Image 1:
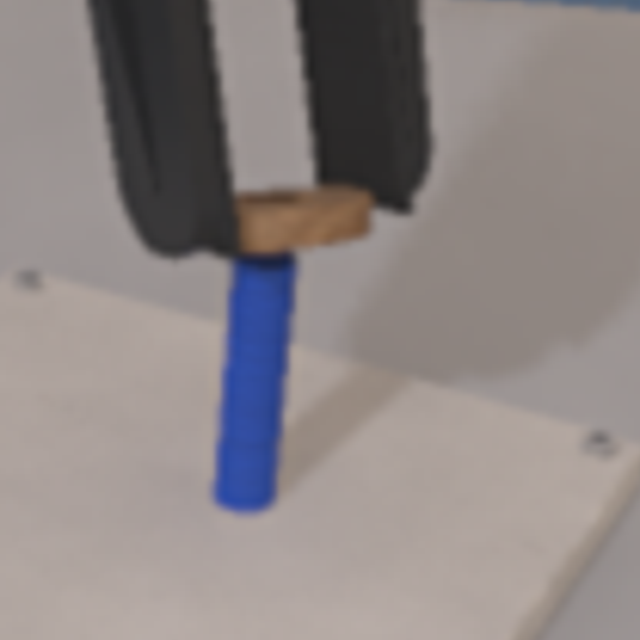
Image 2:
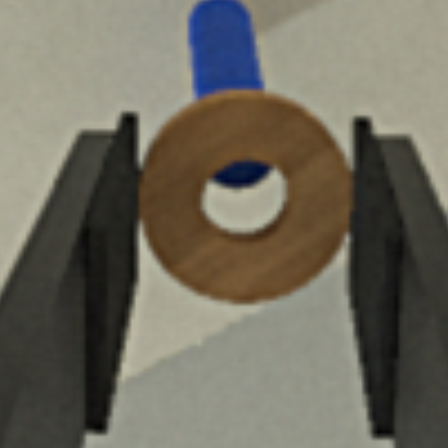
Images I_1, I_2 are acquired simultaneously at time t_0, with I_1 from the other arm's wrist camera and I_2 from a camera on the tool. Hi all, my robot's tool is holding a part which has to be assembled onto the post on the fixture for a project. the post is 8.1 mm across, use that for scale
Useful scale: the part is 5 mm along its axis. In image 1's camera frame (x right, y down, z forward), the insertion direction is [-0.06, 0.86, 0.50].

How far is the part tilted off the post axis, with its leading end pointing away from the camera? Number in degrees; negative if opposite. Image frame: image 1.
-15

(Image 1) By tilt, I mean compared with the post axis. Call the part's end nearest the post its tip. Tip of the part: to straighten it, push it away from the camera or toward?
Away

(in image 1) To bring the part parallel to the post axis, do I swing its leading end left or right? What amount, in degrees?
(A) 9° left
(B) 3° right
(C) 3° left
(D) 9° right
A

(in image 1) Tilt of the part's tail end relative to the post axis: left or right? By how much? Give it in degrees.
9° left
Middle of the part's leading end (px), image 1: [279, 237]
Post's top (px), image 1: [265, 256]
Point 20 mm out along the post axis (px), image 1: [279, 100]
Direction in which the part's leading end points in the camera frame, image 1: [0.07, 0.96, 0.26]
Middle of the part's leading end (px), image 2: [242, 191]
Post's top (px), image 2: [238, 157]
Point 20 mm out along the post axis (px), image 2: [253, 260]
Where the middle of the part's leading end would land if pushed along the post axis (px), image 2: [240, 175]
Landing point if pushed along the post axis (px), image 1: [277, 263]

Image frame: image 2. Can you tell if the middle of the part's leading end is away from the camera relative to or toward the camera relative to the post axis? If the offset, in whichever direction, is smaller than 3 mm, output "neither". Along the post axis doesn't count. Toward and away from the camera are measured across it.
neither
